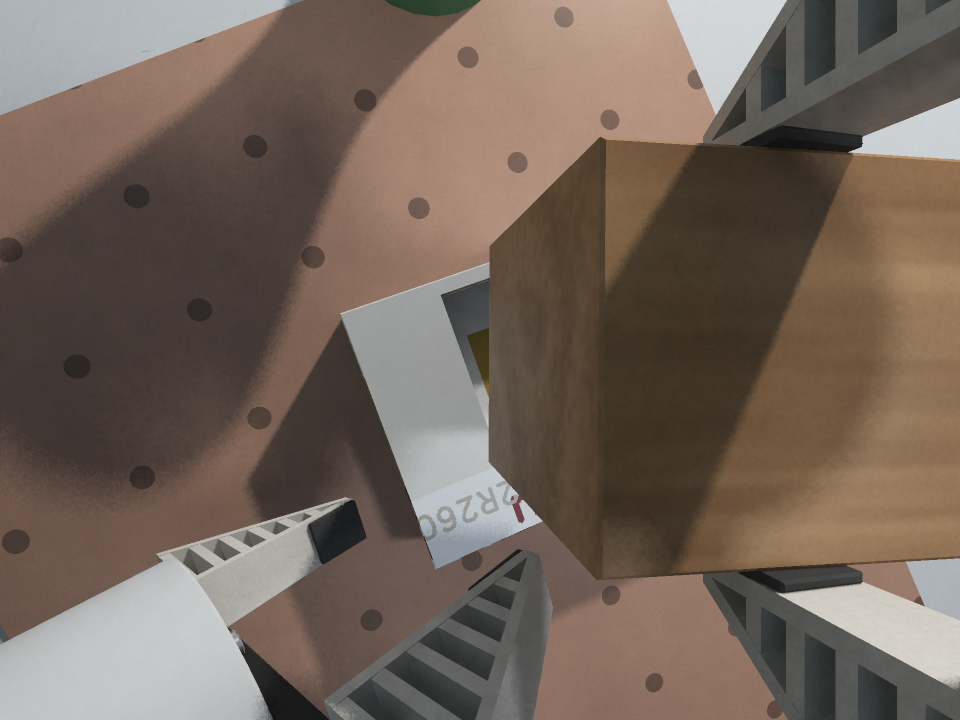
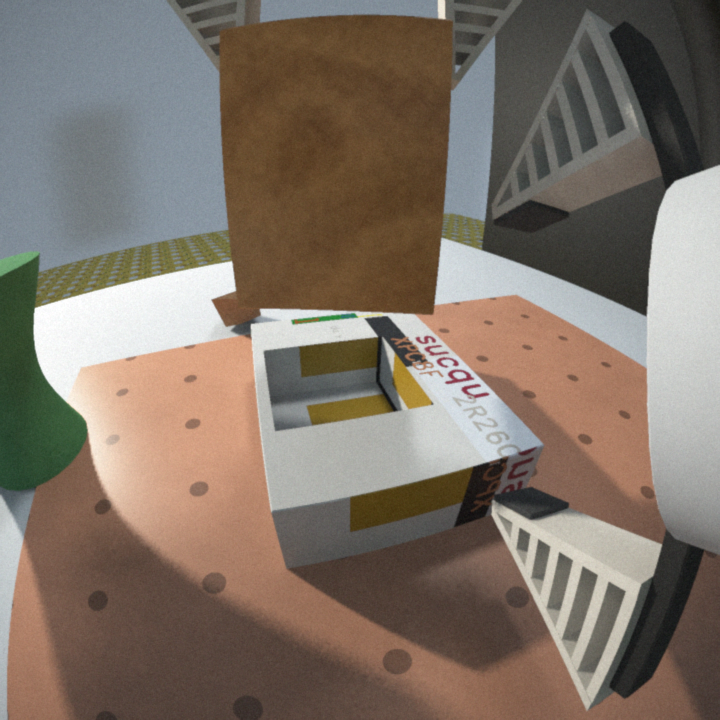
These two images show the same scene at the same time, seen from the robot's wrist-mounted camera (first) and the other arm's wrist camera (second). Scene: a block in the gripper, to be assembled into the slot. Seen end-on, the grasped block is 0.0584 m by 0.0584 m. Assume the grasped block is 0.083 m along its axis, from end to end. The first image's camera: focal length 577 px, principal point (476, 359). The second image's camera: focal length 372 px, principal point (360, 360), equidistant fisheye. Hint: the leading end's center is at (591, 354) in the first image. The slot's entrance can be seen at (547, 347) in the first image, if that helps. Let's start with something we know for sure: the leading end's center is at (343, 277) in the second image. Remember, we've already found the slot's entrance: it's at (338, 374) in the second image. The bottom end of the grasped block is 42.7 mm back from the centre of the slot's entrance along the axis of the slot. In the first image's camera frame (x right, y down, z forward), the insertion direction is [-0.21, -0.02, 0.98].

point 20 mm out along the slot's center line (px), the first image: (567, 347)
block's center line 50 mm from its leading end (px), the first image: (681, 357)
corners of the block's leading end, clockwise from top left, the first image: (489, 246), (689, 253), (687, 456), (488, 461)
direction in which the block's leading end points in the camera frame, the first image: [-0.15, -0.02, 0.99]
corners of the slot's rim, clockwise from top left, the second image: (263, 350), (382, 336), (434, 404), (274, 431)
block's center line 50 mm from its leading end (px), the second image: (343, 135)
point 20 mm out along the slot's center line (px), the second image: (338, 331)
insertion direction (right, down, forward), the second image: [-0.02, 0.87, 0.50]
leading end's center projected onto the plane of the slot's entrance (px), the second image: (343, 377)
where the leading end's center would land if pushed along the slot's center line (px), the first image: (542, 353)

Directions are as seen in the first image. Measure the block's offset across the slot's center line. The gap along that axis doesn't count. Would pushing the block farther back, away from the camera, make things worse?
No

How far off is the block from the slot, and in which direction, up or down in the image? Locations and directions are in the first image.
2.2 mm down

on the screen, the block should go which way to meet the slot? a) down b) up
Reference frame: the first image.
b

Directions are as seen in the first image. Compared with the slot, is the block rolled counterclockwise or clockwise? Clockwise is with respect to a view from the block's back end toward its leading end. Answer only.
clockwise

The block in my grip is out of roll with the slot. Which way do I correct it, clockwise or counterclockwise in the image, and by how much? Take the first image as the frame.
Counterclockwise, by 20°.

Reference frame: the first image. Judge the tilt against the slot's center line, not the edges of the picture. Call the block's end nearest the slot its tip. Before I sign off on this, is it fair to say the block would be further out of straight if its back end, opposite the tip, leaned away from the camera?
No
